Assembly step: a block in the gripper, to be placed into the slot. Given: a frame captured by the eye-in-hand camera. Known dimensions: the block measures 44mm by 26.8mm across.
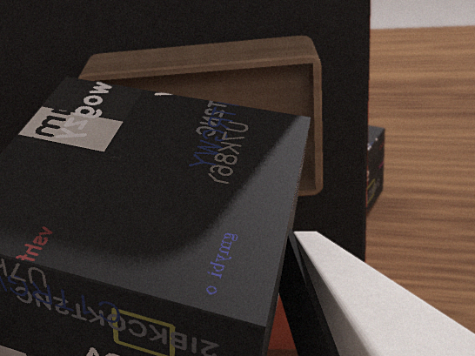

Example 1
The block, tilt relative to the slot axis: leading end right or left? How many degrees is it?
Right, 11.7°
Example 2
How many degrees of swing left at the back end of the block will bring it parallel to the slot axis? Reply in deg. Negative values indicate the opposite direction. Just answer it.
-11.7
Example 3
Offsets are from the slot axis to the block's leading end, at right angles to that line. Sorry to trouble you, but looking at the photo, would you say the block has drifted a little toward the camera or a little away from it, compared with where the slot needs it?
toward
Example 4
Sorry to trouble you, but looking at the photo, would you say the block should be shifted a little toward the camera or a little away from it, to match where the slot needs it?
away
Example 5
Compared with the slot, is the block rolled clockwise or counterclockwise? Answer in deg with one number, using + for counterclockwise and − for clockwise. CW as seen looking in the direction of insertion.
-8.6
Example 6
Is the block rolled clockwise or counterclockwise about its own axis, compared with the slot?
Clockwise
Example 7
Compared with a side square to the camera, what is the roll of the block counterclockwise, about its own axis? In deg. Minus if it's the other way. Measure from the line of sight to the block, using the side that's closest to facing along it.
18.6
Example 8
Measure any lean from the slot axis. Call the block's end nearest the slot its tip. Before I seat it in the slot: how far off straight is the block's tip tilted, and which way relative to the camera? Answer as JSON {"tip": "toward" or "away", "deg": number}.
{"tip": "toward", "deg": 9.7}
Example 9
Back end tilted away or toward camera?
away
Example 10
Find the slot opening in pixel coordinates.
x=200, y=136
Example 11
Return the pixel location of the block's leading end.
x=180, y=155
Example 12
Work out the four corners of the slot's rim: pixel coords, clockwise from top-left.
x=83, y=81, x=313, y=62, x=315, y=190, x=104, y=199
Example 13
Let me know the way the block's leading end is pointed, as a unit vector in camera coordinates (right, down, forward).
[0.35, -0.54, 0.76]
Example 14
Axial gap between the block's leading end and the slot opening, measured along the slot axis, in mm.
14.9 mm
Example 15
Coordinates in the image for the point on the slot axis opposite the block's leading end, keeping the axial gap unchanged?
x=197, y=172
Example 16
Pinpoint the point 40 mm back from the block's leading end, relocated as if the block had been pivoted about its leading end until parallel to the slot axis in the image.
x=159, y=306
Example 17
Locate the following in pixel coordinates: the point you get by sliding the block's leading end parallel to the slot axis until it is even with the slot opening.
x=184, y=120
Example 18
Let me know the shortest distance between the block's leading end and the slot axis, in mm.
4.9 mm
